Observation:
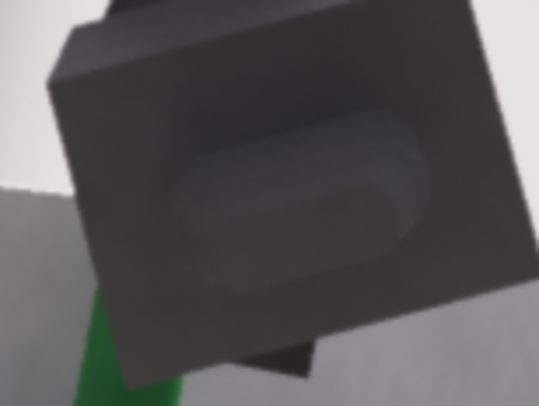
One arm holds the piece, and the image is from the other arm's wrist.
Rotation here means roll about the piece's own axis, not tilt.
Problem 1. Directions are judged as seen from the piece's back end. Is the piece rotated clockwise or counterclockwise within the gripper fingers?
Clockwise
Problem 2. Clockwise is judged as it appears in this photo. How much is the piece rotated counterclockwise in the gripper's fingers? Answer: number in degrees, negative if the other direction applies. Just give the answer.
+26
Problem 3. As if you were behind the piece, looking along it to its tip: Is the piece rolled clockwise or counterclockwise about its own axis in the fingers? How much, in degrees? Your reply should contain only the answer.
Clockwise, 26°
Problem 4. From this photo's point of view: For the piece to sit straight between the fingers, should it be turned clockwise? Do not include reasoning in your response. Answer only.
Yes
